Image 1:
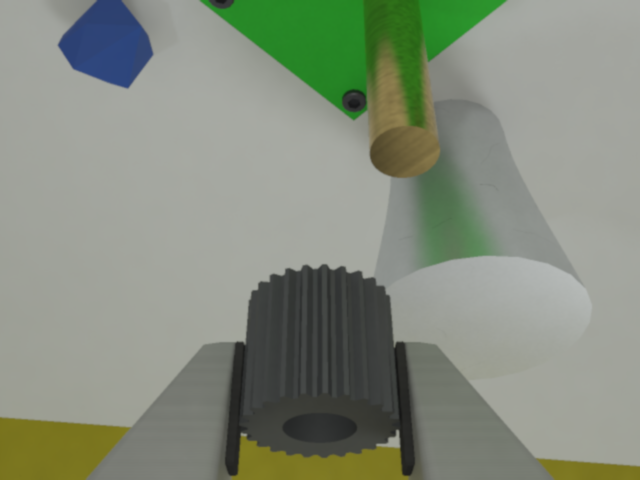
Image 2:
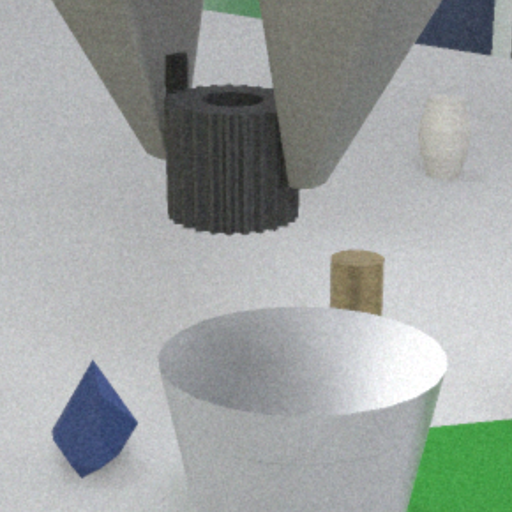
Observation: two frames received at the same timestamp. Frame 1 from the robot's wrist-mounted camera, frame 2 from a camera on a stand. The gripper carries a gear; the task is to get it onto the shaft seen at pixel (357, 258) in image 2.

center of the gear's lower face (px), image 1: (319, 305)
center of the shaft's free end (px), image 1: (404, 152)
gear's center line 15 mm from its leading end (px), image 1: (319, 379)
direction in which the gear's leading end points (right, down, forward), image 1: [0.00, -0.78, 0.62]
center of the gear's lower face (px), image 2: (233, 214)
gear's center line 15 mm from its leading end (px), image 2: (232, 142)
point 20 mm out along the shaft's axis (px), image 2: (360, 169)
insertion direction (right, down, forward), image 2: [-0.05, 0.94, 0.34]
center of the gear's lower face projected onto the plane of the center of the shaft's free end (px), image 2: (234, 276)
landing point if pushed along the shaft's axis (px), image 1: (321, 249)
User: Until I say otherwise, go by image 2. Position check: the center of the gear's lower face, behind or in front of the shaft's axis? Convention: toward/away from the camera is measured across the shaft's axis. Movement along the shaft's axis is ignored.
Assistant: in front
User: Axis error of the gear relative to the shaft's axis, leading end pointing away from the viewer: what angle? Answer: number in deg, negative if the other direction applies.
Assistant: +2.3
